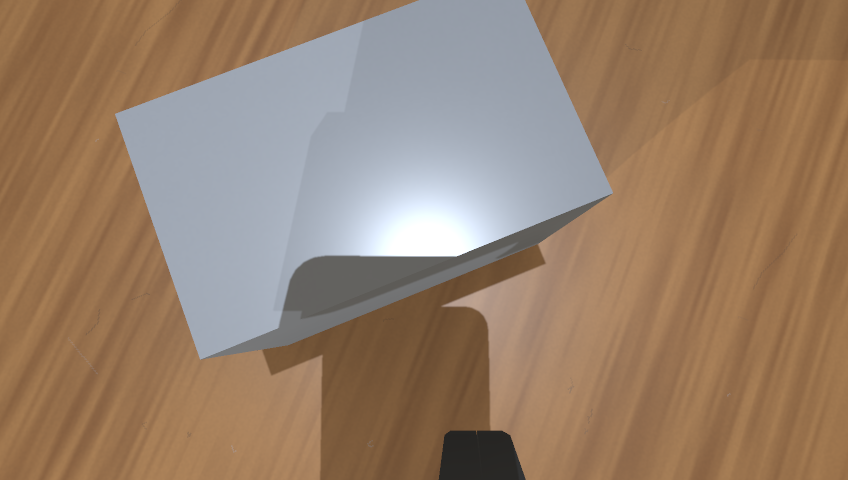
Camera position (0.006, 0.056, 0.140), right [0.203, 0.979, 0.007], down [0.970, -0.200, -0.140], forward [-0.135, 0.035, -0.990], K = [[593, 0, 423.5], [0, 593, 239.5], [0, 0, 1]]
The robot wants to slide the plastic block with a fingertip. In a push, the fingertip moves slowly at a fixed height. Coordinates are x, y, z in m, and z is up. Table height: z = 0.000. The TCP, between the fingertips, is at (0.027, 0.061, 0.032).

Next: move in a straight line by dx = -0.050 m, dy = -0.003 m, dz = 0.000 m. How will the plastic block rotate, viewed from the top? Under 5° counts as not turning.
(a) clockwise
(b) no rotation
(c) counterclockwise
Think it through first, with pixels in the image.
The push goes from (475, 439) to (404, 168).
In the image, it goes mostly up.
The center of mass is at (376, 194). Projected to the push's height, it's at (374, 189).
The push's line passes right of the center of mass.
Pushing up, right of the center of mass, turns it counterclockwise.
Answer: c
